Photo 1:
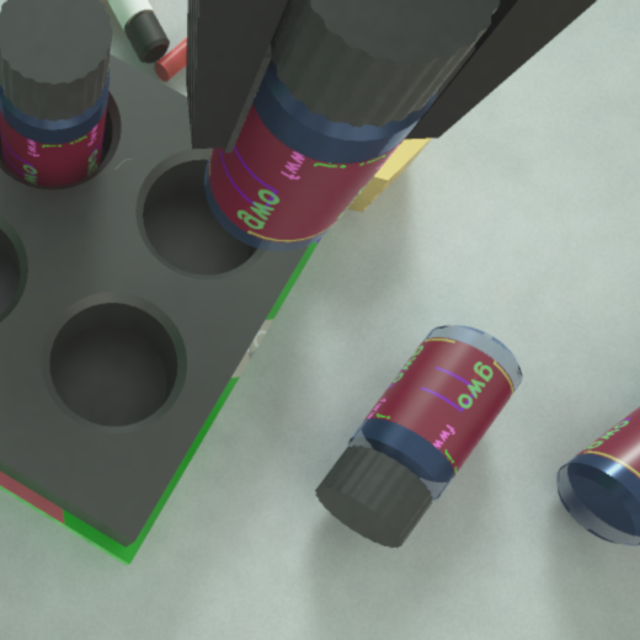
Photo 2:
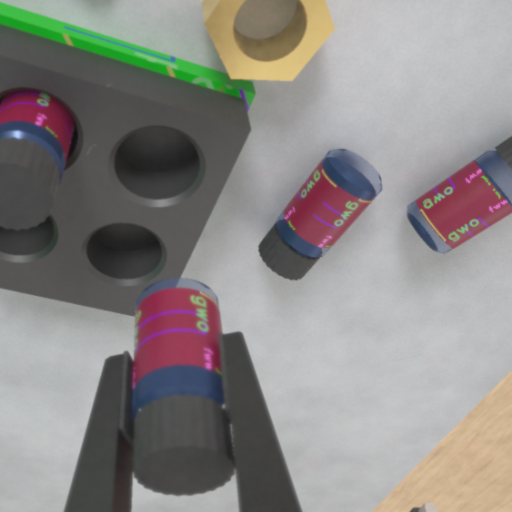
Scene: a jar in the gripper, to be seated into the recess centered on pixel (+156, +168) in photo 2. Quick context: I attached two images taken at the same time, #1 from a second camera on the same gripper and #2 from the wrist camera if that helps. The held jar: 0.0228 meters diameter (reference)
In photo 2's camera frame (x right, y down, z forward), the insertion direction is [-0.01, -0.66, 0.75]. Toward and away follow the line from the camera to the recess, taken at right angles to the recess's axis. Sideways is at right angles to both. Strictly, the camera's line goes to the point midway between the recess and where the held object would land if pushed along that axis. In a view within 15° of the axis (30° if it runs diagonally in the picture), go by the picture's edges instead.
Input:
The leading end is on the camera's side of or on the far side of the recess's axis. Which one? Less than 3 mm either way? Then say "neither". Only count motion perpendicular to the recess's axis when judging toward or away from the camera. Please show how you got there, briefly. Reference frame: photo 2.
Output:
Photo 2: leading end at x=177, y=302, recess at x=156, y=168
Photo 1: leading end at x=271, y=190, recess at x=206, y=213
Let g be the gap along the axis, d the offset away from photo 2's camera, and s the offset to the right in photo 2
s ≈ 5.8 mm
In photo 2 it looks 36.4 mm out along the axis: 0.56 g + 0.83 d - 0.02 s = 36.4
In photo 1 it looks 7.0 mm out along the axis: 0.47 g - 0.87 d + 0.15 s = 7.0
Solving: g = 42.0 mm, d = 15.6 mm
Answer: far side
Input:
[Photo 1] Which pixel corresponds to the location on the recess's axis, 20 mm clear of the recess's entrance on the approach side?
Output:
x=225, y=166
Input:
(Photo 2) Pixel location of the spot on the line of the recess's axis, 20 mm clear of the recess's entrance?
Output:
x=156, y=207
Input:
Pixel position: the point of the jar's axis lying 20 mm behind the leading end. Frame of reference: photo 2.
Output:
x=179, y=361
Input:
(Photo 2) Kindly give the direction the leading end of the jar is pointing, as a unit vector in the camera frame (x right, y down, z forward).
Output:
[-0.02, -0.66, 0.75]
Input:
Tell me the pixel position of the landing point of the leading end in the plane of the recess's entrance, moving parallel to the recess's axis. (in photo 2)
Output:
x=175, y=207
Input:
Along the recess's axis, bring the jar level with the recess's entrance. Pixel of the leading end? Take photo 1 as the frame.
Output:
x=218, y=285
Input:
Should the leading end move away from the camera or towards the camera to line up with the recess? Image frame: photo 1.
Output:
away
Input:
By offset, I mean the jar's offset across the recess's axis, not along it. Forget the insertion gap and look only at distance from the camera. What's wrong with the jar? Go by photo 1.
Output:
Too close to the camera.
